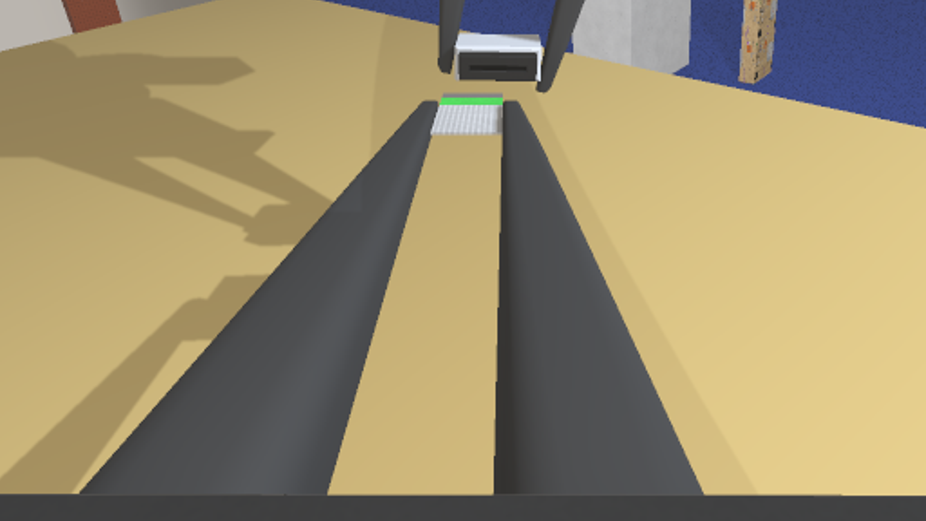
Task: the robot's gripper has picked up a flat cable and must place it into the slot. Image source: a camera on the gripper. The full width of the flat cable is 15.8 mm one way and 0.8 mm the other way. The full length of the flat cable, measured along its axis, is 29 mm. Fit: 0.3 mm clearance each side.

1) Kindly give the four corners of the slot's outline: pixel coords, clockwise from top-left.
[469, 66], [526, 66], [526, 71], [469, 70]

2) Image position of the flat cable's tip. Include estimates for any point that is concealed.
[473, 94]

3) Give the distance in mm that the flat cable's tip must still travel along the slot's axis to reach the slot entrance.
16.9 mm

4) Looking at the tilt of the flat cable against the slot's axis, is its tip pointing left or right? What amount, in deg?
0.0°

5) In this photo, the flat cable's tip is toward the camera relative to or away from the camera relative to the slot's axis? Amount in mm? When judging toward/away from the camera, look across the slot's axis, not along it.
3.2 mm away

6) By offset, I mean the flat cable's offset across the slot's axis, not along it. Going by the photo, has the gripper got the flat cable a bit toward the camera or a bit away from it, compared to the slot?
A bit away from the camera, 3.2 mm.

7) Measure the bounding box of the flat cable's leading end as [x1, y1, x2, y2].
[443, 92, 502, 95]

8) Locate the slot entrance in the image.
[497, 68]

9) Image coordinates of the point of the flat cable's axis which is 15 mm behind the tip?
[469, 112]

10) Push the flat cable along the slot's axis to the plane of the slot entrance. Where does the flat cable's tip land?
[476, 77]
